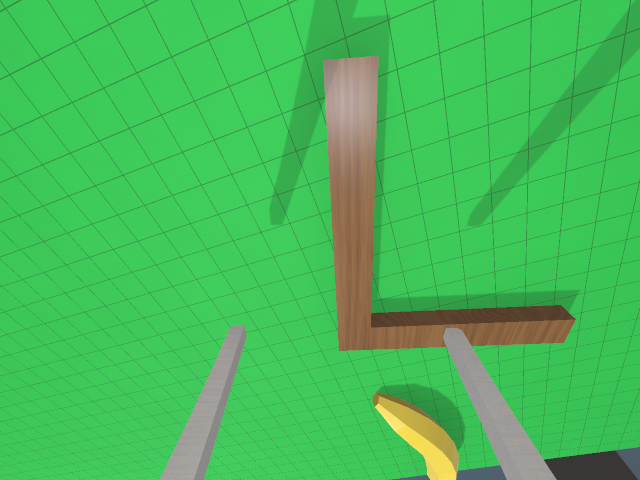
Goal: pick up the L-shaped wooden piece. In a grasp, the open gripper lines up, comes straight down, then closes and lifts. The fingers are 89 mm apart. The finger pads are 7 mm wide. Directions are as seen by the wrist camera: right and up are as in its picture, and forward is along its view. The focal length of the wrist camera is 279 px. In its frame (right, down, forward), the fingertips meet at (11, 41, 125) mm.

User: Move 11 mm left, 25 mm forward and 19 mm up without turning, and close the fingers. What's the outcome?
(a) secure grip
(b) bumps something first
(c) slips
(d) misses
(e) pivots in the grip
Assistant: a

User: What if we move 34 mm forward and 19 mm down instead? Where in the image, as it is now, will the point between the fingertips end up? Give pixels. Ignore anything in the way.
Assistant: (339, 344)

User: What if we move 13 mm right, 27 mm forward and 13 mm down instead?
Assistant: (364, 339)

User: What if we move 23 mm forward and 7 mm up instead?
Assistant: (340, 305)

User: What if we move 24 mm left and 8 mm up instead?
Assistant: (290, 313)

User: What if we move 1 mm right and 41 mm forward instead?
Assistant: (340, 309)
